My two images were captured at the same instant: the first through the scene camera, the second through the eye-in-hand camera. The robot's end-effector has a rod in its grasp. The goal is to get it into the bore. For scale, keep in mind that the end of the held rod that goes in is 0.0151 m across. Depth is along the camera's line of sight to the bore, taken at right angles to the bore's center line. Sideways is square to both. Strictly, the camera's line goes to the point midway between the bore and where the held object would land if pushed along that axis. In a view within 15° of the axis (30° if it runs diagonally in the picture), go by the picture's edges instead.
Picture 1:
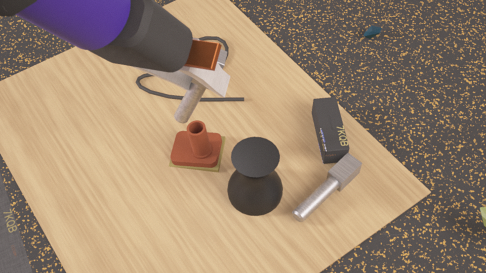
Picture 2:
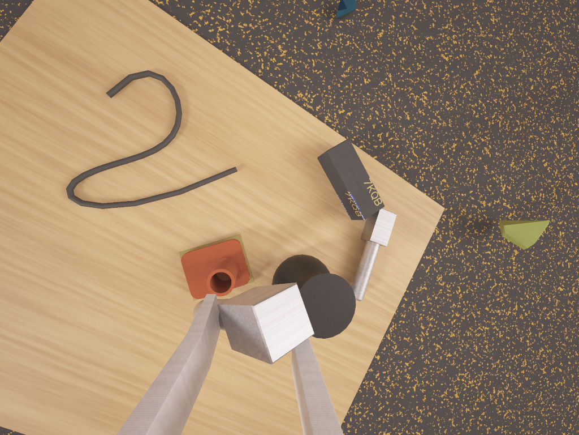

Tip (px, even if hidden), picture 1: (180, 118)
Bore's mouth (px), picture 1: (196, 127)
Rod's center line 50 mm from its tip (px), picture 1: (198, 86)
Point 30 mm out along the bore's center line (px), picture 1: (191, 109)
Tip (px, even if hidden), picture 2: (204, 312)
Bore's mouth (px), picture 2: (220, 282)
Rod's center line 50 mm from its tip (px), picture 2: (235, 315)
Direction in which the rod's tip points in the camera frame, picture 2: [-0.55, 0.26, 0.79]
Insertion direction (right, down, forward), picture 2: [-0.15, -0.01, 0.99]
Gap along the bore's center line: 26.0 mm
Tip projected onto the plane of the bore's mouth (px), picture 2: (211, 298)
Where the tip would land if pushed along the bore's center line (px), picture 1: (185, 134)

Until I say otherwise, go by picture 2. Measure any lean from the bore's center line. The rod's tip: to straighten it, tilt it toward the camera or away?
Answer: Toward, by 26.1°.

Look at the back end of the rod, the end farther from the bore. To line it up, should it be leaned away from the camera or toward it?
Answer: Away

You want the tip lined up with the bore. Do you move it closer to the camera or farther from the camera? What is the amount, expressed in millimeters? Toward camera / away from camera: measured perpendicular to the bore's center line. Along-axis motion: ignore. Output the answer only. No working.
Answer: Closer, 13.3 mm

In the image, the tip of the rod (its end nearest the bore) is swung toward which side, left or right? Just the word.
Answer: left
